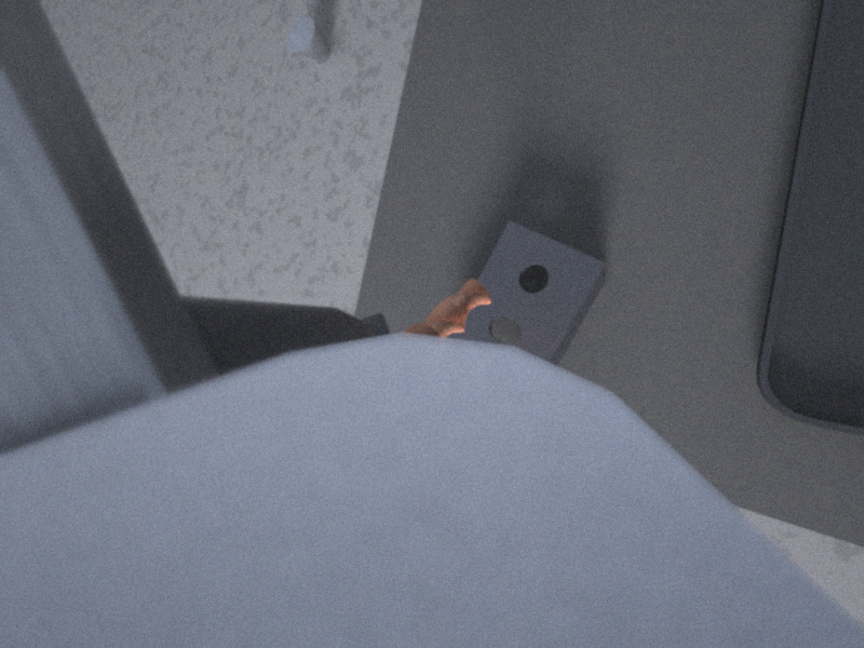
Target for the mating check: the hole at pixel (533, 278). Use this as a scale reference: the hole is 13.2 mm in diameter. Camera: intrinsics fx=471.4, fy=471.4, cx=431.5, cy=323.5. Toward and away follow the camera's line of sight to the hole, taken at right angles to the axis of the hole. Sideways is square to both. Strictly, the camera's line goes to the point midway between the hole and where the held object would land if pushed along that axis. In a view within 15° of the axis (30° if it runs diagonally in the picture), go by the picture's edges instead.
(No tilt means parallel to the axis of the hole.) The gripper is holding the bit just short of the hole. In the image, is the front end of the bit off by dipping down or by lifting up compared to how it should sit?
up
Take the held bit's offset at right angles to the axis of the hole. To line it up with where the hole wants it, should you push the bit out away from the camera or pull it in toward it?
Pull in
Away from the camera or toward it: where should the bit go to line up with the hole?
Toward it
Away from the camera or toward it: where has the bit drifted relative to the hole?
Away from it
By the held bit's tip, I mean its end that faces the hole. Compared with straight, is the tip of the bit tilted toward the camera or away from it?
The tip is tilted 17° away from the camera.
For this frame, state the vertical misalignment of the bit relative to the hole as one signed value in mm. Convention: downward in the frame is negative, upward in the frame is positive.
-14.8 mm
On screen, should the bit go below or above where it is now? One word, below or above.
above
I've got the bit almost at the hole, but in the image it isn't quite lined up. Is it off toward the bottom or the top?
bottom
